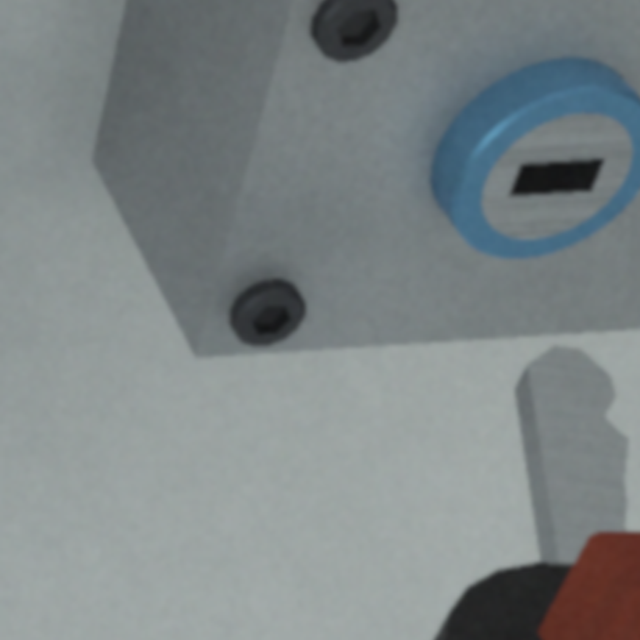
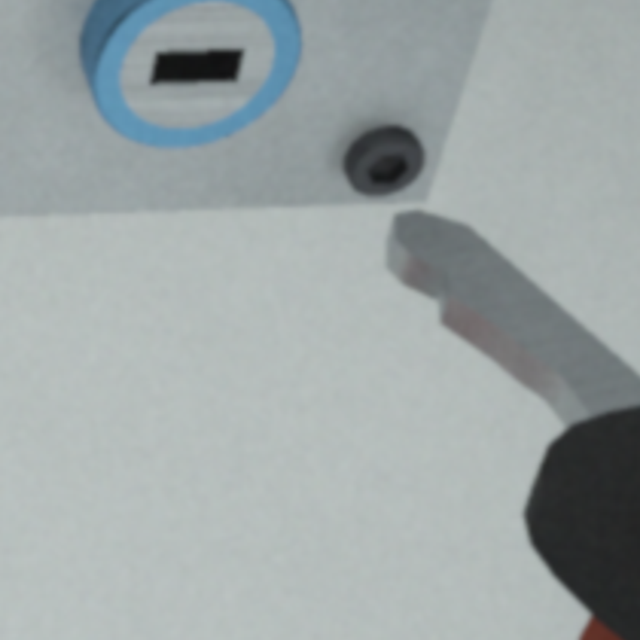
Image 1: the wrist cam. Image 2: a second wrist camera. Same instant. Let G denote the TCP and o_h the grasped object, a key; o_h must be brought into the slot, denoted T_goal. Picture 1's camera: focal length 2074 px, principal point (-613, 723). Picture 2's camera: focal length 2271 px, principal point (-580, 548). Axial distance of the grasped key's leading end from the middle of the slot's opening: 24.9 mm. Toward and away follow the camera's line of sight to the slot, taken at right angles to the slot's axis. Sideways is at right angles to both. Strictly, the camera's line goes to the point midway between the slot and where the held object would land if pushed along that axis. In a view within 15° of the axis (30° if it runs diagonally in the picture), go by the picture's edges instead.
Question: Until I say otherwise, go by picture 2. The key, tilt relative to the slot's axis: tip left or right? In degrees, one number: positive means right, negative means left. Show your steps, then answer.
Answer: Tip at (401, 225)
20 mm back along its center line: (564, 373)
If it were straight, that would be at (483, 397)
The difference has a component of 85.1 px right
At about 15.49 px/mm, that's 85.1 / 15.49 = 5.5 mm
Its rear end leans asin(5.5 / 20) = 16° that way, so its tip points left
Final answer: -16
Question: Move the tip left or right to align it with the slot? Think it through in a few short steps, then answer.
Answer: Tip at (401, 225), slot at (196, 66)
Gap along the axis ≈ 24.9 mm
Pushed straight in, it lands at (316, 46)
Its miss has a component of 117.4 px right
Scale that way ≈ 12.67 px/mm
Offset = 117.4 / 12.67 = 9.3 mm
Final answer: Left
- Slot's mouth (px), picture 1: (556, 177)
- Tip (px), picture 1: (560, 359)
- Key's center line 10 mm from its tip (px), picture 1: (574, 439)
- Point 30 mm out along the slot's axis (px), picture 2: (286, 287)
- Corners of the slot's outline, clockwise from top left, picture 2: (155, 51), (245, 47), (237, 81), (148, 84)
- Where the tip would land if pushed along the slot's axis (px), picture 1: (442, 199)
